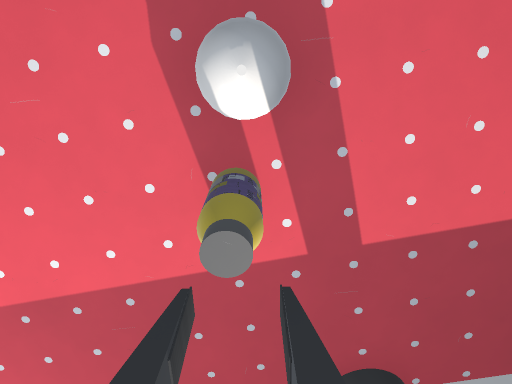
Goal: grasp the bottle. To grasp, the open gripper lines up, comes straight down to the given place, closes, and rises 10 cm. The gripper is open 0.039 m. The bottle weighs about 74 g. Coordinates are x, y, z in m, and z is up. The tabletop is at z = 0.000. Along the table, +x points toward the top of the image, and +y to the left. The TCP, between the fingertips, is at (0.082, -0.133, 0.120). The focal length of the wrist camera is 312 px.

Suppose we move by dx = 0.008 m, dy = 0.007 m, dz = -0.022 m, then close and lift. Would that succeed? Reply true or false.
false
